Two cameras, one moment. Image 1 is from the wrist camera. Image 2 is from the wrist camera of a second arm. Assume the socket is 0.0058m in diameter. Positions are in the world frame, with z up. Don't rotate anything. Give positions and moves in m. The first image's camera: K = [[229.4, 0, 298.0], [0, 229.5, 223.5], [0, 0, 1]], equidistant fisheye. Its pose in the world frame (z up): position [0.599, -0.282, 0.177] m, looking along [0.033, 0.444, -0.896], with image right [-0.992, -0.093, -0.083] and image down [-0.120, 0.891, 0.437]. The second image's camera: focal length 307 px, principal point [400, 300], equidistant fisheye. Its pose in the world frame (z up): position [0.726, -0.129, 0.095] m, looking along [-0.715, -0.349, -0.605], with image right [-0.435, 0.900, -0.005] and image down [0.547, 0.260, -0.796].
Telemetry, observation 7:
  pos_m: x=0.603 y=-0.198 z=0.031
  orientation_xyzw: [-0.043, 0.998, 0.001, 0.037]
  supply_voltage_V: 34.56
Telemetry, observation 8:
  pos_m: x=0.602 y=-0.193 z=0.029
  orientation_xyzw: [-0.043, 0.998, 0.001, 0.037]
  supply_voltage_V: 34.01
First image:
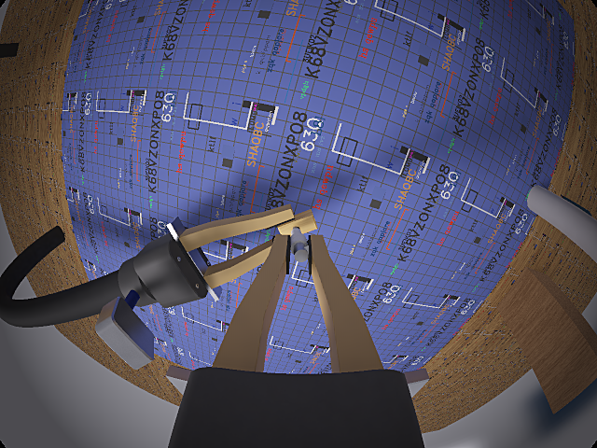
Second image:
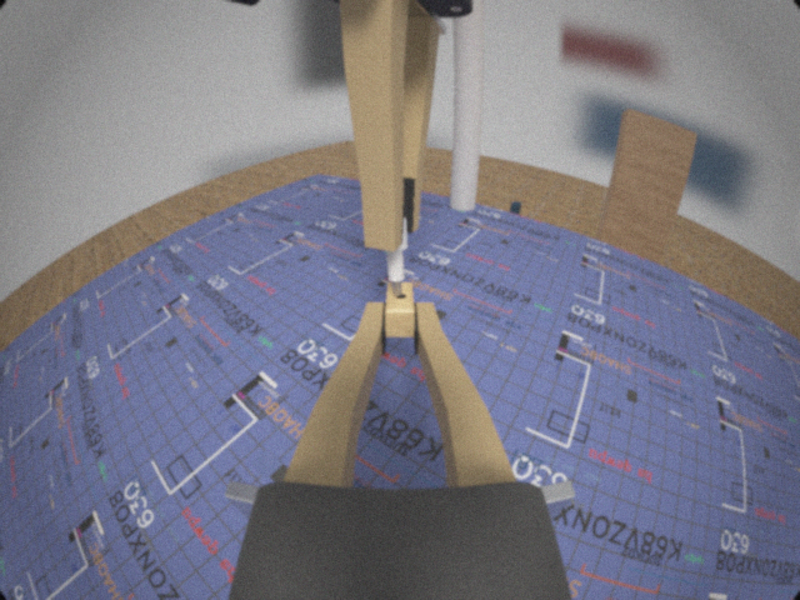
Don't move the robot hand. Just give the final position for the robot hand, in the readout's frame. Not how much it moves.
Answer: x=0.602 y=-0.193 z=0.029

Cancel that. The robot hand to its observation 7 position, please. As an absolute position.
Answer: x=0.603 y=-0.198 z=0.031

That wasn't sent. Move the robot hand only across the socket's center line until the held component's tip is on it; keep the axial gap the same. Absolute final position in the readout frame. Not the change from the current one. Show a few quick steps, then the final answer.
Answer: Now at x=0.602 y=-0.193 z=0.029
Move by x=-0.001 y=0.001 z=0.000
x: 0.602 - 0.001 = 0.601
y: -0.193 + 0.001 = -0.192
z: 0.029 + 0.000 = 0.029
=> x=0.601 y=-0.192 z=0.029
